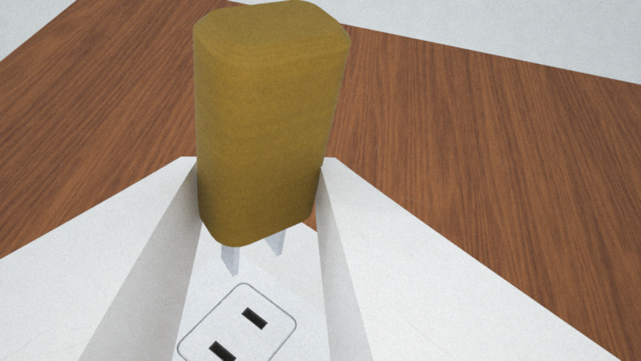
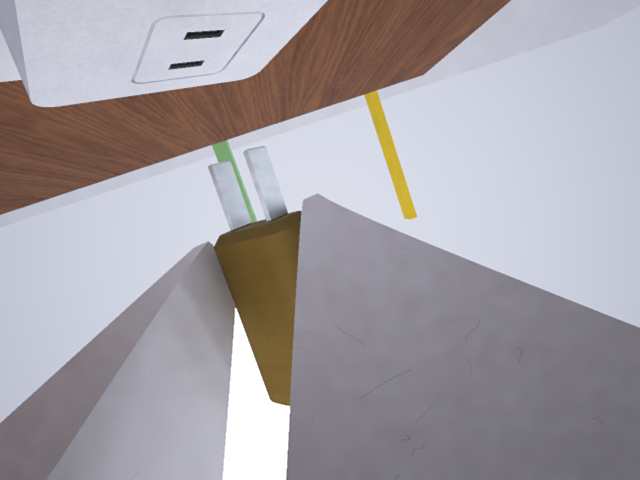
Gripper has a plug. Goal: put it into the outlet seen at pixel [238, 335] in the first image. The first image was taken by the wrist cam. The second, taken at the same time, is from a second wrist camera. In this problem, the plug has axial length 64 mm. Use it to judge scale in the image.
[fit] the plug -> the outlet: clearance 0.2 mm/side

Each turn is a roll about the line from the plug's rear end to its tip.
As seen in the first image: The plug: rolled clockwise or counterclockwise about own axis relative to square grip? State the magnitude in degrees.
Counterclockwise, 32 deg

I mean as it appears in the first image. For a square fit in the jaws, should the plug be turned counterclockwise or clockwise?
Clockwise

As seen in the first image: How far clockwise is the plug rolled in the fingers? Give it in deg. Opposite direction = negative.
-32

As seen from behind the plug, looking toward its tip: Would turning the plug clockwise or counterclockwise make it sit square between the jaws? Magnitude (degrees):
Clockwise, 32 deg
